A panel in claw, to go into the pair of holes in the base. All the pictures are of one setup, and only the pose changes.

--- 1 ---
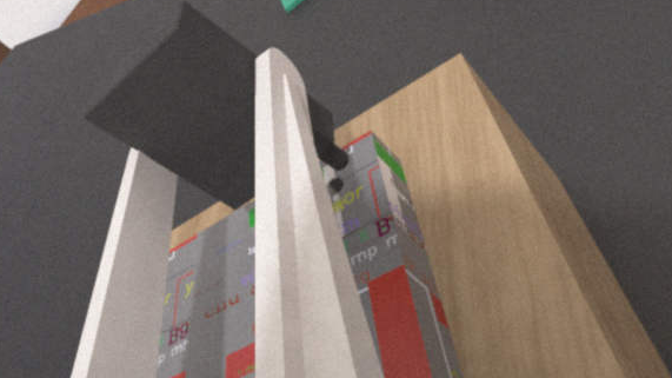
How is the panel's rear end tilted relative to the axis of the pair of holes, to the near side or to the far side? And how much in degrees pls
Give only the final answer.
3 degrees to the far side

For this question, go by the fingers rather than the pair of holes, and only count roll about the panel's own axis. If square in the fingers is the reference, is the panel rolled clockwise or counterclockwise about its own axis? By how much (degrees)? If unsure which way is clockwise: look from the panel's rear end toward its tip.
5 degrees clockwise
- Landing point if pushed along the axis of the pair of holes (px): [317, 188]

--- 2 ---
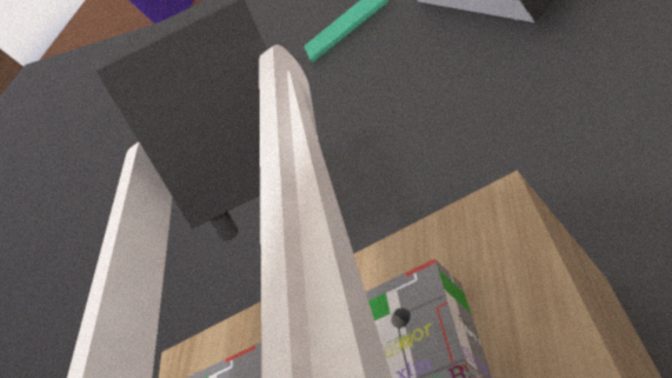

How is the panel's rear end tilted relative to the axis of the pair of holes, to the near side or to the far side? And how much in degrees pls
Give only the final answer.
3 degrees to the near side

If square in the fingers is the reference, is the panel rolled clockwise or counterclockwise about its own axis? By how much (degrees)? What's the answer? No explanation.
19 degrees counterclockwise
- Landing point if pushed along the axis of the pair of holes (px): [352, 285]

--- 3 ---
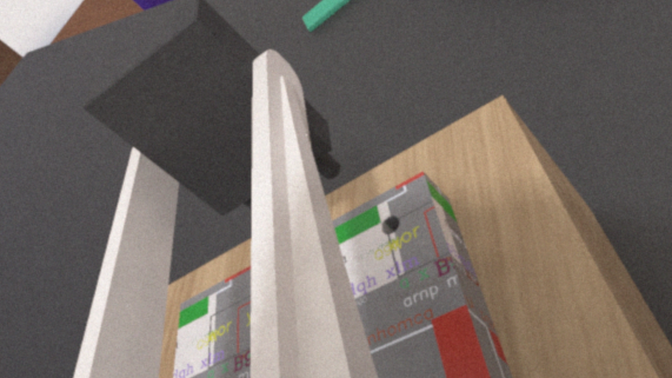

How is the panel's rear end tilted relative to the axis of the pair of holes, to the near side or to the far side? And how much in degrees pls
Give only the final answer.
0 degrees

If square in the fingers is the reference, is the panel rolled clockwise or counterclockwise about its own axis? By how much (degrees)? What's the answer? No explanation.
0 degrees
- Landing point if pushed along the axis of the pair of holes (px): [357, 241]
